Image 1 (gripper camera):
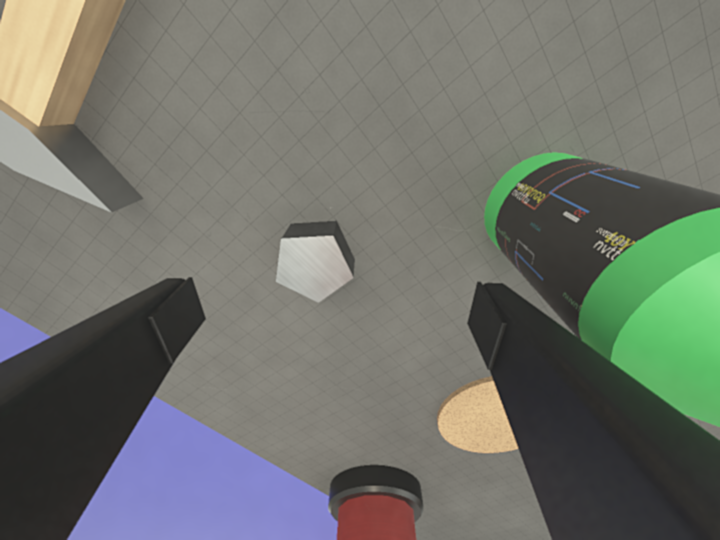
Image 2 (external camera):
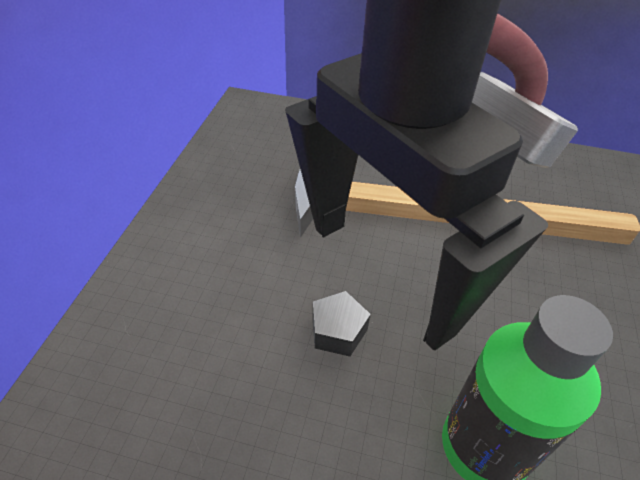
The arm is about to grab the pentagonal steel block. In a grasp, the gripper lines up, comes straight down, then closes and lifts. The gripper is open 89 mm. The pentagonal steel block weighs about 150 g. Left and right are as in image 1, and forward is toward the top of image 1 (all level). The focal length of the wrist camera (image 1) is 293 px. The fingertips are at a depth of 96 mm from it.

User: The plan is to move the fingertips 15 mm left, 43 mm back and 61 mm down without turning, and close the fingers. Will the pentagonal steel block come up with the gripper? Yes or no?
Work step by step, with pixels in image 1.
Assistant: Open fingertips: (247, 297) and (399, 299)
Their height above the table: 4 mm
Way in: clear.
The fingers overlap it by 15 mm from their tips.
They only catch its edge, so the first finger pushes it aside.
Answer: No

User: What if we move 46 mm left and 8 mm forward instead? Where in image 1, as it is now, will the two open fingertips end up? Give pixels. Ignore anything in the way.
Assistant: (48, 275) and (327, 279)

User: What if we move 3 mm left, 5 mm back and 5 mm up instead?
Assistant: (189, 320) and (464, 325)

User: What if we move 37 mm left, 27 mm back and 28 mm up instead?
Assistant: (52, 426) and (354, 434)

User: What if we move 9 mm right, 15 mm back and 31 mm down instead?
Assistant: (262, 285) and (463, 288)

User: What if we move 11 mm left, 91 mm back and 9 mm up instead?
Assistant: (220, 472) and (414, 478)

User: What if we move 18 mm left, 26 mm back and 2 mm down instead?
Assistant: (175, 350) and (409, 355)

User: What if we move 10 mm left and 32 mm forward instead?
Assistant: (132, 204) and (456, 207)
